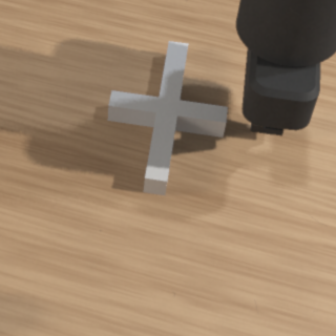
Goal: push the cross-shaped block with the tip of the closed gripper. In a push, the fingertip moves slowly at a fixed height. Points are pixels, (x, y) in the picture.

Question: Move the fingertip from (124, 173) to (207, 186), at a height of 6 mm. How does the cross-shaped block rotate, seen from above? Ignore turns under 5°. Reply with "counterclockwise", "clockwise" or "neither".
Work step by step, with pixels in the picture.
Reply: In the picture, it goes mostly right.
The center of mass is at (167, 113).
The push's line passes below the center of mass.
Pushing right, below the center of mass, turns it counterclockwise.
Answer: counterclockwise
